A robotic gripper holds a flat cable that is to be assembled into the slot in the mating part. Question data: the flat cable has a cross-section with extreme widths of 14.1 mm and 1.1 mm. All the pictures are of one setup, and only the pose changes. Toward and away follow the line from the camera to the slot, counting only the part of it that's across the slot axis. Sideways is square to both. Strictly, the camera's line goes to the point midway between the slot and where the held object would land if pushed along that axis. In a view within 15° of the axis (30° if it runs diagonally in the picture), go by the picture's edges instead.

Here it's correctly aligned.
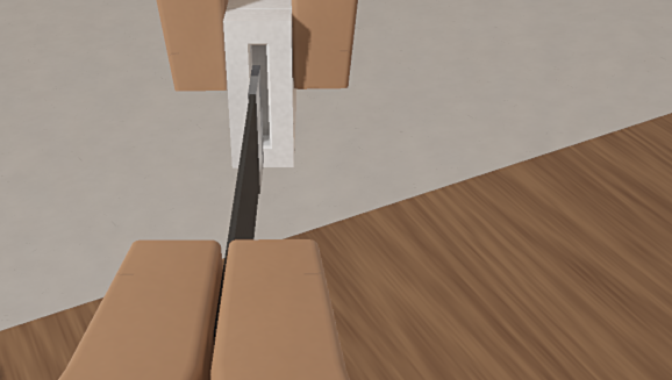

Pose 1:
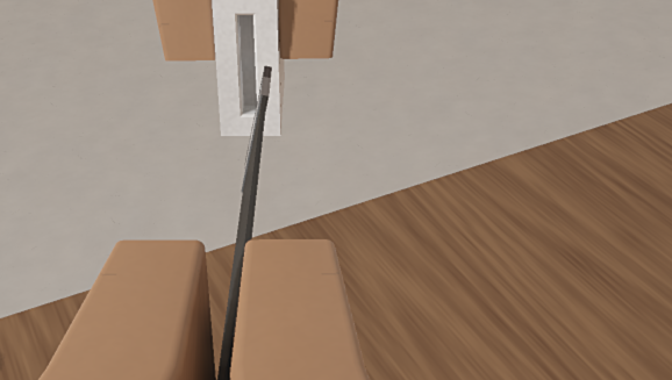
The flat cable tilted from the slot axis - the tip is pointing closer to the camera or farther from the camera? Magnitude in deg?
0 degrees

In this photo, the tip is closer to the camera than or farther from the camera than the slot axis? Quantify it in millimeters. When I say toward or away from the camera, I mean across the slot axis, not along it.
farther, 1.5 mm

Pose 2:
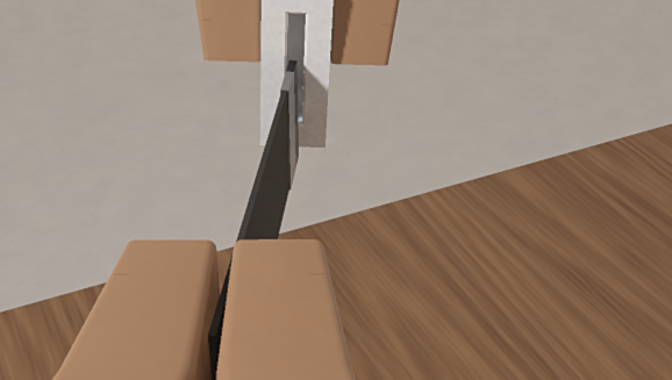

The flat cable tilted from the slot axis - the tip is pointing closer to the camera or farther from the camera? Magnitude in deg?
closer, 1 degree

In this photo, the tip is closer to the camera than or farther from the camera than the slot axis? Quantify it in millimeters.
farther, 5.4 mm

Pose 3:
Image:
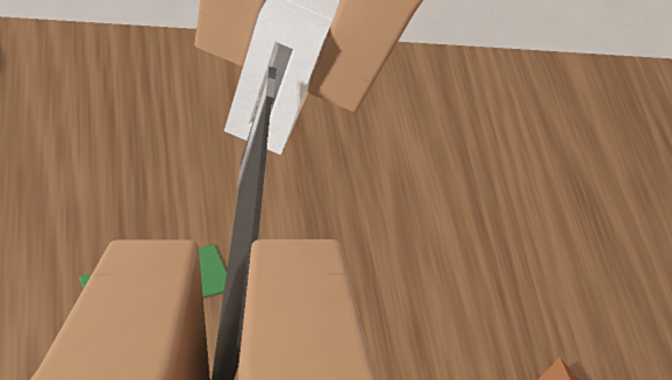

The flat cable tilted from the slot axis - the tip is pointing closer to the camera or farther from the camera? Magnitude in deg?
farther, 19 degrees

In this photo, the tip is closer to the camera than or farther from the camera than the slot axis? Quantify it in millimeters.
closer, 0.2 mm

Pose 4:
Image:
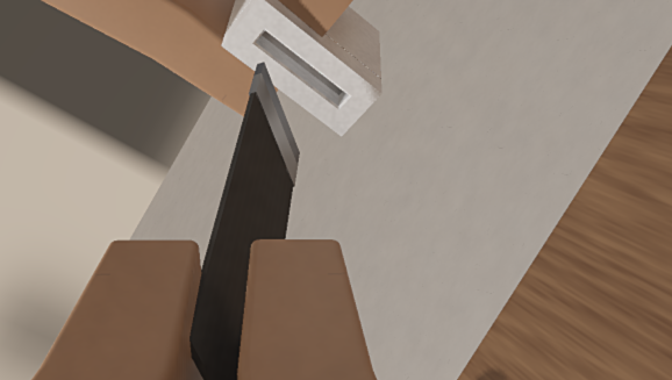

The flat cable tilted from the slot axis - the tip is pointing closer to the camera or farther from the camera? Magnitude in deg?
farther, 2 degrees

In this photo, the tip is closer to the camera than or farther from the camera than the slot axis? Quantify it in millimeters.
farther, 2.2 mm

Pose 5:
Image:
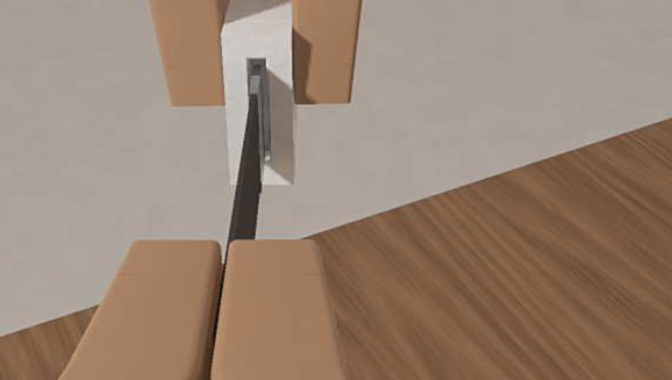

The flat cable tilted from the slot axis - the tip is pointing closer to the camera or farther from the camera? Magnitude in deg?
0 degrees

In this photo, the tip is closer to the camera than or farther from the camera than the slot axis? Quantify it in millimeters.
closer, 0.1 mm

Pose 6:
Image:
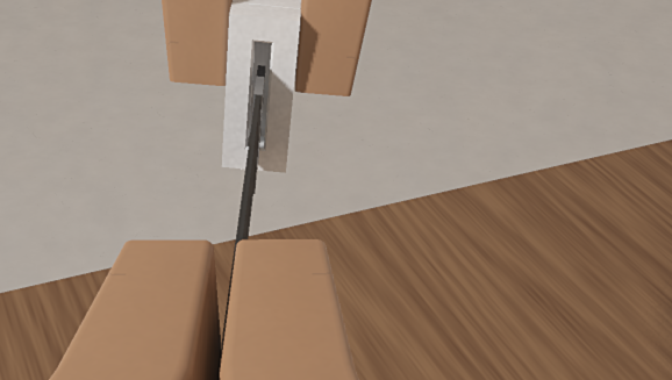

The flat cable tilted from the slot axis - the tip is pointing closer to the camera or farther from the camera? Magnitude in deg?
0 degrees

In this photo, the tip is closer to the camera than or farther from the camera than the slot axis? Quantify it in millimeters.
farther, 2.3 mm
